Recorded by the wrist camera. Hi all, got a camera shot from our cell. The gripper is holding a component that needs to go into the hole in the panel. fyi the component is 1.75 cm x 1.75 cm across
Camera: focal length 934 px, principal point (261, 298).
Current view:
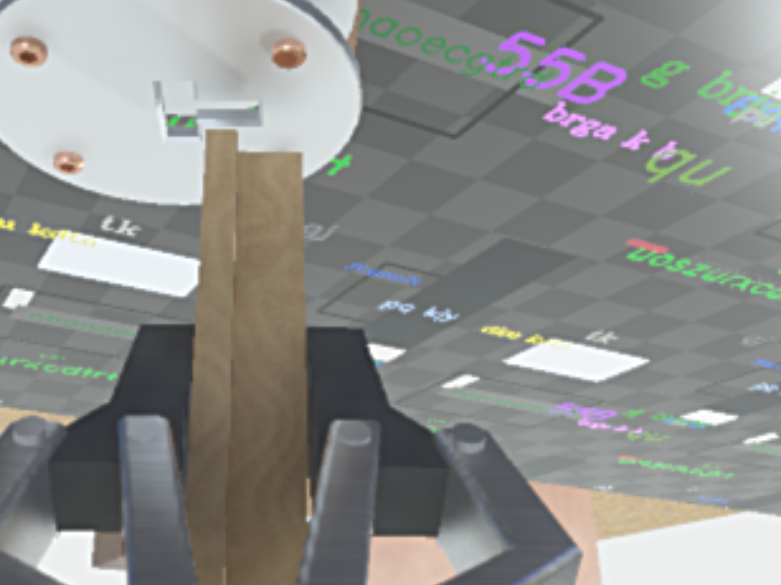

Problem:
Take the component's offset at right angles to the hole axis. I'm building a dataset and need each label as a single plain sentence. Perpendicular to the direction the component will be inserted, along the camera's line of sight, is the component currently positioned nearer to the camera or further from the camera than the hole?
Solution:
It is positioned further from the camera.
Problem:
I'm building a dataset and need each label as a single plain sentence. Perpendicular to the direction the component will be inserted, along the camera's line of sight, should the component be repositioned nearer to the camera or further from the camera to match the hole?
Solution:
It should be repositioned nearer to the camera.
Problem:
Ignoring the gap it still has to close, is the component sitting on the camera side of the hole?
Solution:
No
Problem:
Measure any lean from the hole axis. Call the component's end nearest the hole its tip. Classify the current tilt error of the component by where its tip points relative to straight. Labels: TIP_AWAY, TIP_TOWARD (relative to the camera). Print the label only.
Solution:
TIP_AWAY
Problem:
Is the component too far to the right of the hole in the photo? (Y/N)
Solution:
Y
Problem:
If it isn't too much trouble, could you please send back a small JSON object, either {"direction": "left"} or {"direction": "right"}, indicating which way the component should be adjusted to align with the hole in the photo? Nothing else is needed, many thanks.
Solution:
{"direction": "left"}
